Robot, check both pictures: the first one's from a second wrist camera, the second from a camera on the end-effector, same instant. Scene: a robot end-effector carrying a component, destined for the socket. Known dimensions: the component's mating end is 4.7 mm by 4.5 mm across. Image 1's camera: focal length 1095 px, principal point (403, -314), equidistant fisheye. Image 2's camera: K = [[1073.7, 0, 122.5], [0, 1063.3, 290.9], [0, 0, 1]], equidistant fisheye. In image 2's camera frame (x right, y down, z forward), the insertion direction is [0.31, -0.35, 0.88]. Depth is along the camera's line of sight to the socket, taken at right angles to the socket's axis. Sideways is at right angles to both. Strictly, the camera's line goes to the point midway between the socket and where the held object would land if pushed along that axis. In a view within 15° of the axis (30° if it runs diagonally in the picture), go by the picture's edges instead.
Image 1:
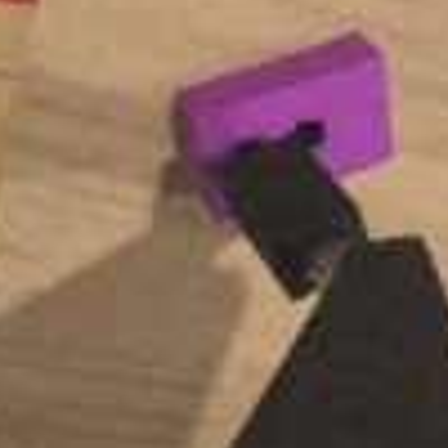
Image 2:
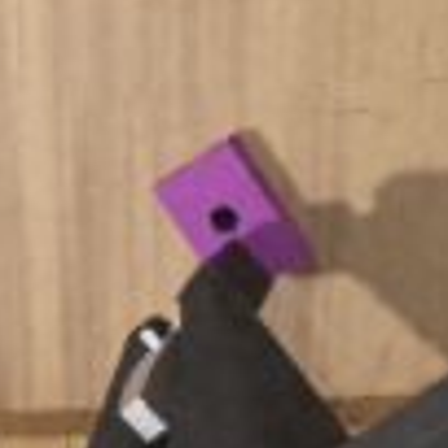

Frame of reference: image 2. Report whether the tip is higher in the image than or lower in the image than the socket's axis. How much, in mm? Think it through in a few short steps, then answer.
Tip at (244, 261), socket at (224, 219)
Gap along the axis ≈ 0.1 mm
Pushed straight in, it lands at (244, 261)
Its miss has a component of 39.6 px toward the bottom of the picture
Scale that way ≈ 5.24 px/mm
Offset = 39.6 / 5.24 = 7.6 mm
So: lower, 7.6 mm
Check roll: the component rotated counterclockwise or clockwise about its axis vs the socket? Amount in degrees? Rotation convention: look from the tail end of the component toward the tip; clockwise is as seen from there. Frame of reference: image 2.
Can't tell exactly from this view: probably between 3° clockwise and 32° counterclockwise. I'd look again from closer, or from another side.
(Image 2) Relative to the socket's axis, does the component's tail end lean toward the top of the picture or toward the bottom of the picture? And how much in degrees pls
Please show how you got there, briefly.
Tip at (244, 261)
50 mm back along its center line: (168, 380)
If it were straight, that would be at (168, 380)
The difference has a component of 0.0 px toward the top of the picture
At about 6.42 px/mm, that's 0.0 / 6.42 = 0.0 mm
Its tail end leans asin(0.0 / 50) = 0° that way
So: 0°
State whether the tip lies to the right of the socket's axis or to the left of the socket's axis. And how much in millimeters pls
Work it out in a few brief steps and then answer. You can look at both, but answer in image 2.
Tip at (244, 261), socket at (224, 219)
Gap along the axis ≈ 0.1 mm
Pushed straight in, it lands at (244, 261)
Its miss has a component of 21.6 px right
Scale that way ≈ 5.49 px/mm
Offset = 21.6 / 5.49 = 3.9 mm
So: right, 3.9 mm
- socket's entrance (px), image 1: (307, 136)
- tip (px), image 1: (244, 150)
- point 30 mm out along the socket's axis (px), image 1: (430, 274)
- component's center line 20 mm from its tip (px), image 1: (315, 243)
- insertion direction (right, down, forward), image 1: [-0.49, -0.17, 0.85]
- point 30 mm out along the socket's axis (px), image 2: (180, 276)
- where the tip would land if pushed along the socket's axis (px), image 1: (244, 150)
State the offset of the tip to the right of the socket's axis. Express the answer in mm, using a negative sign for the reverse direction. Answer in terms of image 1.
-7.2
